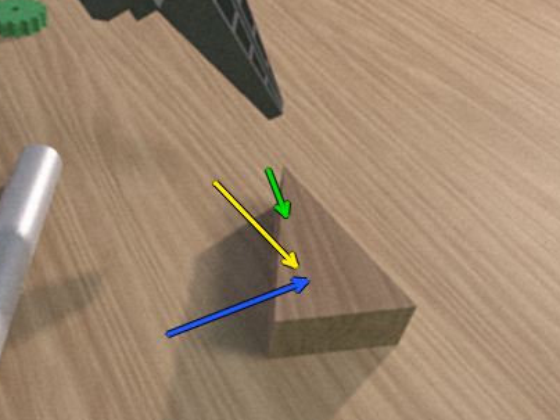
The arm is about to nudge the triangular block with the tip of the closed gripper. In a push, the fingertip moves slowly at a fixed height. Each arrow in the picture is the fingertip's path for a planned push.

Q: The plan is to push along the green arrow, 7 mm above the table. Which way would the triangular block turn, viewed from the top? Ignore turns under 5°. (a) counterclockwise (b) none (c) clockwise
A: b
